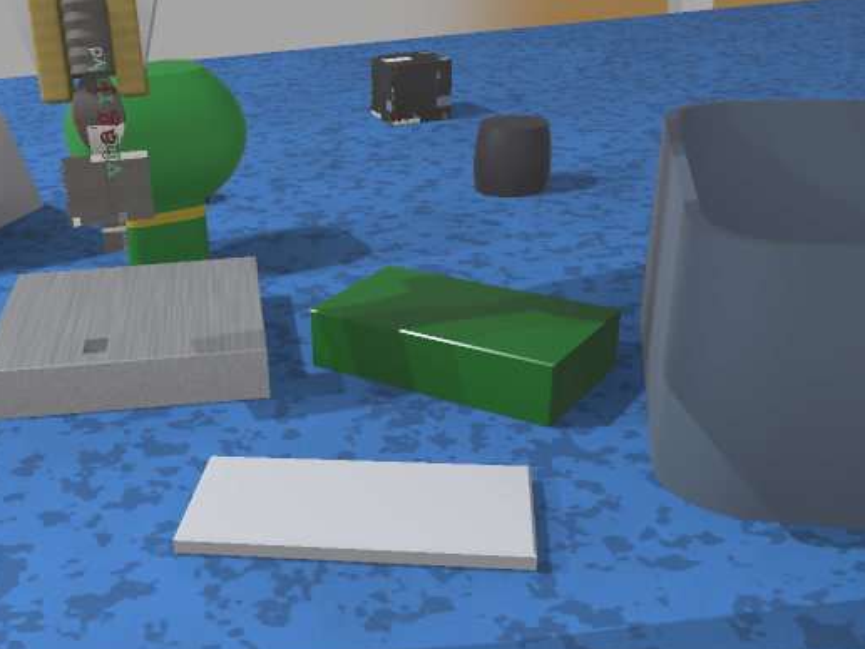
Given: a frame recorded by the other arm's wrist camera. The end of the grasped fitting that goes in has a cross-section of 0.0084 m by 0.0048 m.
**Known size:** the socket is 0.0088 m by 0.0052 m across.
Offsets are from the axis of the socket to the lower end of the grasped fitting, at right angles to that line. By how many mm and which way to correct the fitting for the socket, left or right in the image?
7.8 mm left
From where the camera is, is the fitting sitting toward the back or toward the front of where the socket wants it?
front
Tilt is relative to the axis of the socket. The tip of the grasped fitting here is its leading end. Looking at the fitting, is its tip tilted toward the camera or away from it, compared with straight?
toward
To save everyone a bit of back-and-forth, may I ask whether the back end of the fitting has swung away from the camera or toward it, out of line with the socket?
Away
